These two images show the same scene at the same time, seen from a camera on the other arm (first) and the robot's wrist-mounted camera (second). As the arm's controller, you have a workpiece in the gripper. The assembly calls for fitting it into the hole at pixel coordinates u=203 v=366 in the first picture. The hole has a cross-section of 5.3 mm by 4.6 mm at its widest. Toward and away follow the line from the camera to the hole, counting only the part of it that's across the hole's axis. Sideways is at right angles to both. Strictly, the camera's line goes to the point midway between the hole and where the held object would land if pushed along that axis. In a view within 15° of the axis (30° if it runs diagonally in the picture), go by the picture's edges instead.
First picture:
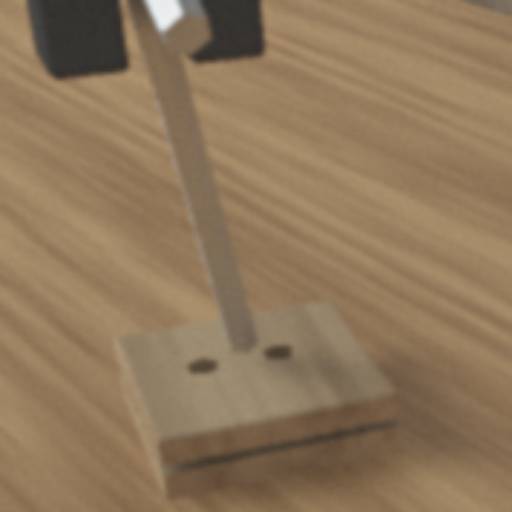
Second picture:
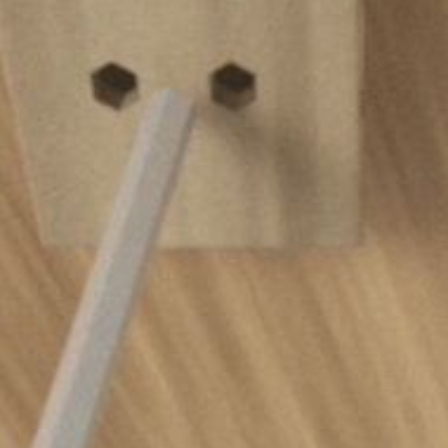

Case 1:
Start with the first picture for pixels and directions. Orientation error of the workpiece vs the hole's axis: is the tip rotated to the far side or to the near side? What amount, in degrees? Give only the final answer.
far side, 25 degrees
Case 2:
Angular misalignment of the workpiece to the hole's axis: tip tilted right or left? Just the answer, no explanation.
right
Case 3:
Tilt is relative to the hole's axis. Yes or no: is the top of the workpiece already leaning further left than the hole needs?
yes
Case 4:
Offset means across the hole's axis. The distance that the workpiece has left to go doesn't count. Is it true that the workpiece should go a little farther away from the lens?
No
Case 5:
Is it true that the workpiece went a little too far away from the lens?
Yes
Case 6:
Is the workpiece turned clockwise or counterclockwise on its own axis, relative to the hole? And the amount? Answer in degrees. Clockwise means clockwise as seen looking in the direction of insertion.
0 degrees
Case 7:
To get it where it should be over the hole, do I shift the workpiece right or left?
left
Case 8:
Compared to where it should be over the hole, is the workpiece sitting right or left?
right
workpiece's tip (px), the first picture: (243,342)
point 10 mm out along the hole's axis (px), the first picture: (195,304)
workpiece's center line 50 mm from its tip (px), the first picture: (171,89)
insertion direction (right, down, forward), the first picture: [0.00, 0.83, 0.57]
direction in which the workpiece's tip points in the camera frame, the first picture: [0.02, 0.49, 0.87]
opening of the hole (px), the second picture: (115,87)
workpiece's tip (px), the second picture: (175,101)
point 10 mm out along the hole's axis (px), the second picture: (97,135)
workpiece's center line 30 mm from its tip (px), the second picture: (86,373)
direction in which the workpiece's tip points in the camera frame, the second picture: [0.19, -0.90, 0.39]
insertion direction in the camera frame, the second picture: [0.00, -0.68, 0.73]
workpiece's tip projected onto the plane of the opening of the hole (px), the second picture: (179,89)
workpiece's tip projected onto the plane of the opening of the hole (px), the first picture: (245,359)
